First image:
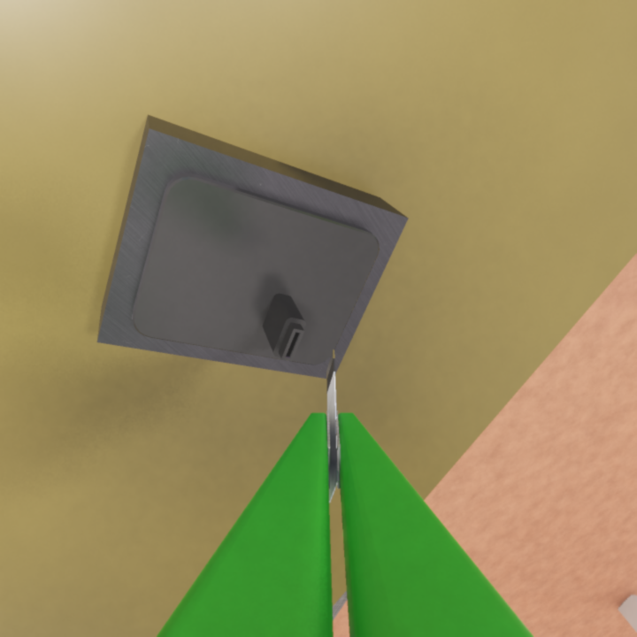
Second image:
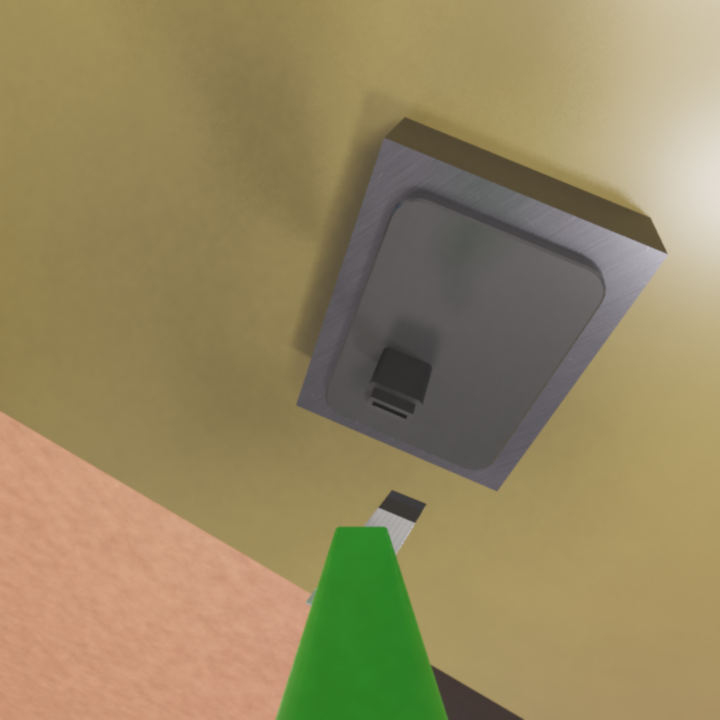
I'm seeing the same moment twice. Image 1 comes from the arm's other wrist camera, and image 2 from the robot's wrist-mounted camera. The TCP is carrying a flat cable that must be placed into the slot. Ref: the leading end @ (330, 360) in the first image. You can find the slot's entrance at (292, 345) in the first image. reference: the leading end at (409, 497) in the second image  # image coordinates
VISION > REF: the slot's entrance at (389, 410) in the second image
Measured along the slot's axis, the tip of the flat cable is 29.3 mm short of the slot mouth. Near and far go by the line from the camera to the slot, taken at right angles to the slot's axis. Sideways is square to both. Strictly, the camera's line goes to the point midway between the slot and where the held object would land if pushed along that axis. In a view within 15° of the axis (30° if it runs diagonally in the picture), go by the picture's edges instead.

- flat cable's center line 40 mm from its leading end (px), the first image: (332, 464)
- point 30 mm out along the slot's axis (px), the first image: (315, 392)
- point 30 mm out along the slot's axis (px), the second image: (365, 479)
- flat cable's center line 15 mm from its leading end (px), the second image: (389, 525)
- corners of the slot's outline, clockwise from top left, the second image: (373, 401), (406, 416), (405, 419), (371, 405)
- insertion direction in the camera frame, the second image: [0.25, -0.53, 0.81]
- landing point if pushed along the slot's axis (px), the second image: (426, 428)
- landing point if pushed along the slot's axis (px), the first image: (305, 317)
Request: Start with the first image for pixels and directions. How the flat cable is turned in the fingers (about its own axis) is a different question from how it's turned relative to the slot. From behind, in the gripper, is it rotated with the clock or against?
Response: with
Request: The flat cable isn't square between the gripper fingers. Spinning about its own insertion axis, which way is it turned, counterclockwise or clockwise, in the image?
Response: clockwise
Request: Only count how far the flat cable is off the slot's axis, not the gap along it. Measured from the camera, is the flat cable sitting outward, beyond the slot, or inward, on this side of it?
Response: Inward
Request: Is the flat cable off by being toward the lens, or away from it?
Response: Toward the lens, 8.7 mm.
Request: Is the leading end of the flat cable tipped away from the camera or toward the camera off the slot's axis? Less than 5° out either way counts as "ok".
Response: ok
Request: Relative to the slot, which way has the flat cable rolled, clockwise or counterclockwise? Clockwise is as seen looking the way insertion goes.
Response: counterclockwise
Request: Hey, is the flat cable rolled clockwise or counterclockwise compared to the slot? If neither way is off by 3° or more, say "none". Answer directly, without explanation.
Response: counterclockwise
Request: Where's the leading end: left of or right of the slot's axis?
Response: right
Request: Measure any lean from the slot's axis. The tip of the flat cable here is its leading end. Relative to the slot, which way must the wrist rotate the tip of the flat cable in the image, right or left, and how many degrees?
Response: Left, 19 degrees
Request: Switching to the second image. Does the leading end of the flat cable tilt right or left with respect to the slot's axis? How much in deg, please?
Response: right, 12°
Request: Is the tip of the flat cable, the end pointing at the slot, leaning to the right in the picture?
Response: Yes
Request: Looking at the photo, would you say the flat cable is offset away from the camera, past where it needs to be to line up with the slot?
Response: Yes
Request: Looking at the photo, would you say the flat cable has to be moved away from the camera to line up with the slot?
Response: No
